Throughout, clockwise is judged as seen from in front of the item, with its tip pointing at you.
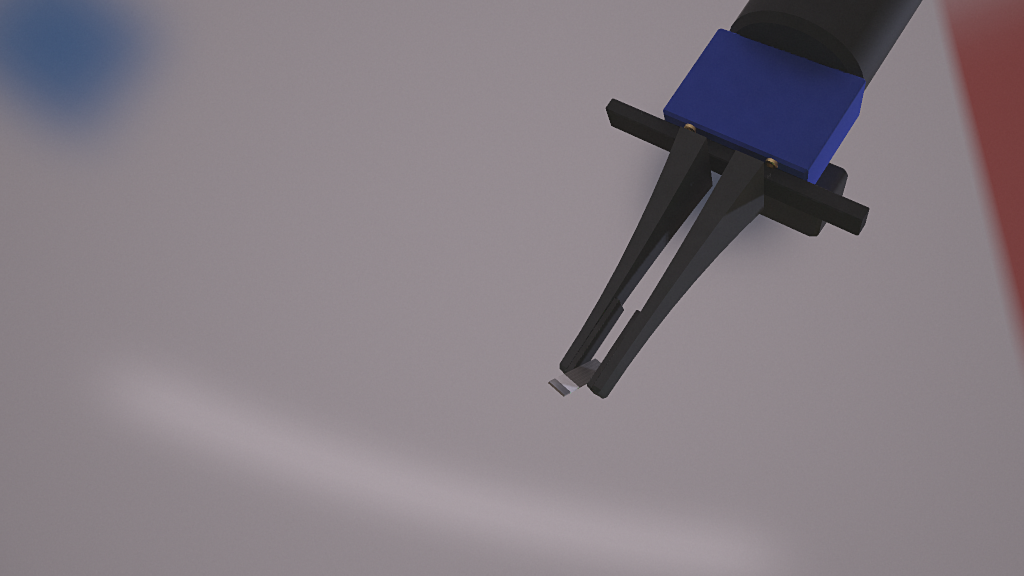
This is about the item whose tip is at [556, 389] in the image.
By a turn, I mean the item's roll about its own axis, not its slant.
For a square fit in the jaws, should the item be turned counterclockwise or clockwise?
Counterclockwise
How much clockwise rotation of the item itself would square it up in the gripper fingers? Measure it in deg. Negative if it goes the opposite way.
-9
